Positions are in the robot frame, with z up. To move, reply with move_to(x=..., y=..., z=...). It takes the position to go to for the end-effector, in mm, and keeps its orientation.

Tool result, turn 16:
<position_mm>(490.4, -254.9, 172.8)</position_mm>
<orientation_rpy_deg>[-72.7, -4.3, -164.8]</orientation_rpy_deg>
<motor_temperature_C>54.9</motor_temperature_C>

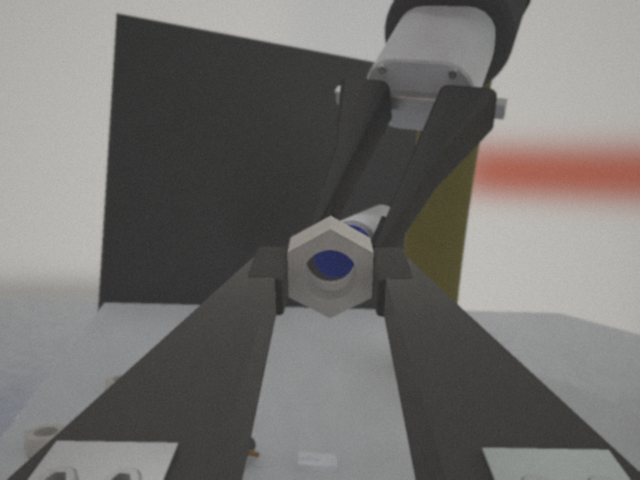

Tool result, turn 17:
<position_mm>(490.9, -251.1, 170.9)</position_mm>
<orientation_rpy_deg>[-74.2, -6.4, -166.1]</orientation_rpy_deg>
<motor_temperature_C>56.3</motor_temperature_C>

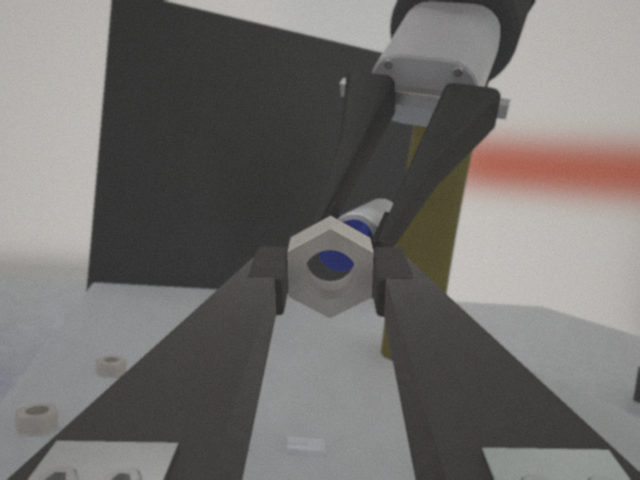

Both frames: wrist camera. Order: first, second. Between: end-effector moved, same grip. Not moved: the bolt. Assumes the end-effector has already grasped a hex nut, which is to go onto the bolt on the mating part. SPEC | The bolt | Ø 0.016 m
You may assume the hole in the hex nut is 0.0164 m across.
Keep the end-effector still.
move_to(x=490.9, y=-251.1, z=170.9)
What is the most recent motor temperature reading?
56.3 C
